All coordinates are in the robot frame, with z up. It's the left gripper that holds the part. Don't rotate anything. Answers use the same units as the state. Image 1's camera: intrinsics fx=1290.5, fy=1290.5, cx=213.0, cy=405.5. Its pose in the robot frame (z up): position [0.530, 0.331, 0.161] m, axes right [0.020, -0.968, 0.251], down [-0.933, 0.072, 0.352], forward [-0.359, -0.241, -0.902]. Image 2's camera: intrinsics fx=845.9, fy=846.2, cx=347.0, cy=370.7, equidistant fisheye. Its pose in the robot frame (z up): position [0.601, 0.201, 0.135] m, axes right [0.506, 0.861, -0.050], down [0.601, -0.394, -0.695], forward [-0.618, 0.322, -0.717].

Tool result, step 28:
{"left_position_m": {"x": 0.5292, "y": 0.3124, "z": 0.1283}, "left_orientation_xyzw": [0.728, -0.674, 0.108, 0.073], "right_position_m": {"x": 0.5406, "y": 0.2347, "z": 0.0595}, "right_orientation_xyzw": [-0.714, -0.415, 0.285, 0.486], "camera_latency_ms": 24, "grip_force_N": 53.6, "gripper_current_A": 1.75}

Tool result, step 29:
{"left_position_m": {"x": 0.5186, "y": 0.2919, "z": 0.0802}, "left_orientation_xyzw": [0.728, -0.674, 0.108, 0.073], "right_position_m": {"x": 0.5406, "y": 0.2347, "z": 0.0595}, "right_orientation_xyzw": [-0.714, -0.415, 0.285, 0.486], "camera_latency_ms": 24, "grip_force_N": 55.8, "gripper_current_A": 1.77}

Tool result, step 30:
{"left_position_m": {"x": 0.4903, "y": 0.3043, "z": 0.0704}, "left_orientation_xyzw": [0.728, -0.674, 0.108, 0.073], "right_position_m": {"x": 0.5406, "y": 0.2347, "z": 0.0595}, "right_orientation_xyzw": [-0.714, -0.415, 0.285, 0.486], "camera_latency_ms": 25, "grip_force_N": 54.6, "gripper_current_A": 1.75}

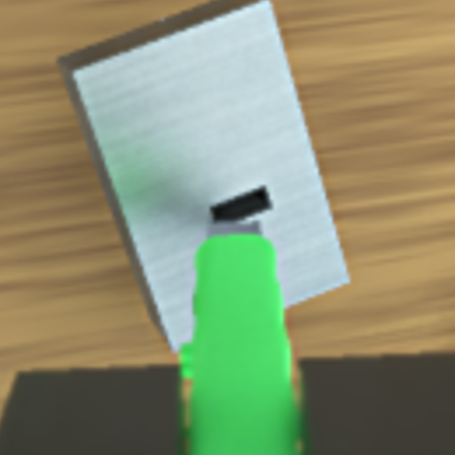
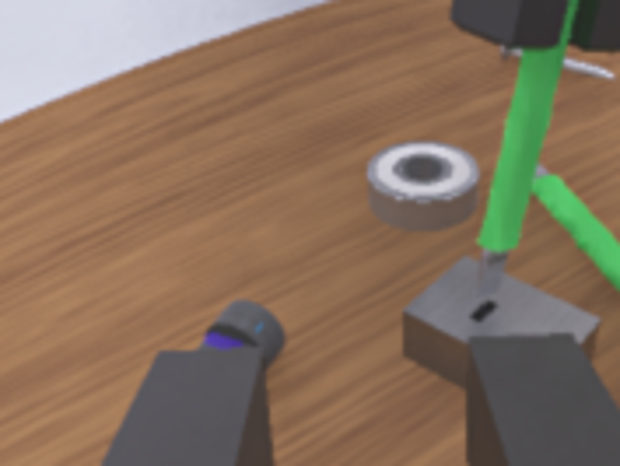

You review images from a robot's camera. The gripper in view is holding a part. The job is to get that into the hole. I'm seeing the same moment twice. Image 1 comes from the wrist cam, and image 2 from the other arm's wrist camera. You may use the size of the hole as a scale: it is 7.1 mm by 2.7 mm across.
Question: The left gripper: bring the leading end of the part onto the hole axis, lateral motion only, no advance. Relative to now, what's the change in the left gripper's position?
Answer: {"x": 0.0019, "y": -0.0016, "z": 0.0000}

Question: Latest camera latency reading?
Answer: 25 ms

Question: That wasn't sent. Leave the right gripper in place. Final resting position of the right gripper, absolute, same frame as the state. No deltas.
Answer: {"x": 0.5406, "y": 0.2347, "z": 0.0595}
